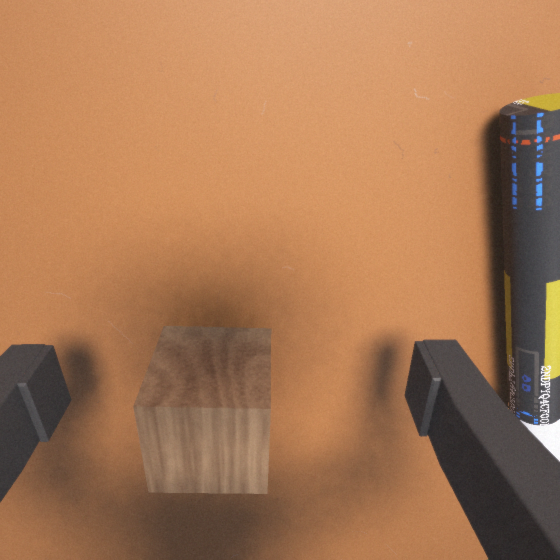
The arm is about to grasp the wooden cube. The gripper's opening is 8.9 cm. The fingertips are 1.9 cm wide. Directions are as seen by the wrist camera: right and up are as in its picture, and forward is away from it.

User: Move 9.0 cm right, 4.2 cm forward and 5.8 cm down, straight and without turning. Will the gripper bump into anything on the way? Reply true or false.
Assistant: true
